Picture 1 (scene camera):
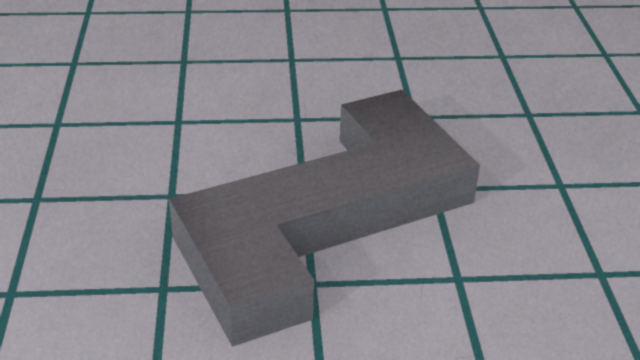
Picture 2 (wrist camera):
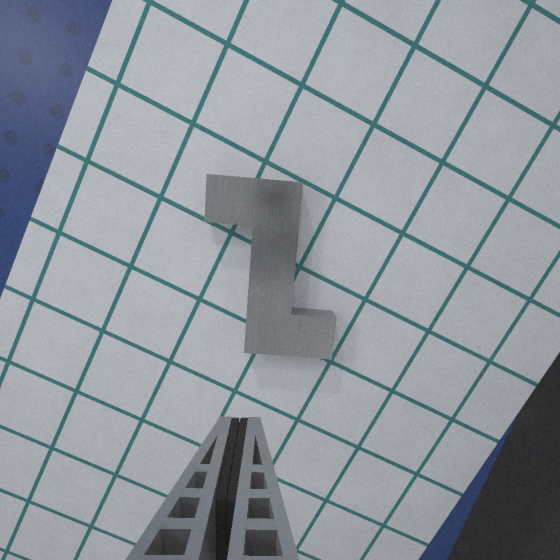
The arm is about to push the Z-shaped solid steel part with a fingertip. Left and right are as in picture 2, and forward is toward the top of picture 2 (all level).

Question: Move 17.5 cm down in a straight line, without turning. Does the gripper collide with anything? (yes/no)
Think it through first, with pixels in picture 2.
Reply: Path of the gripper's tip: (240, 443) to (261, 300)
Height above the table: 16.6 cm to -1.0 cm
After 14.7 cm, a finger hits the Z-shaped solid steel part at (263, 298).
Answer: yes
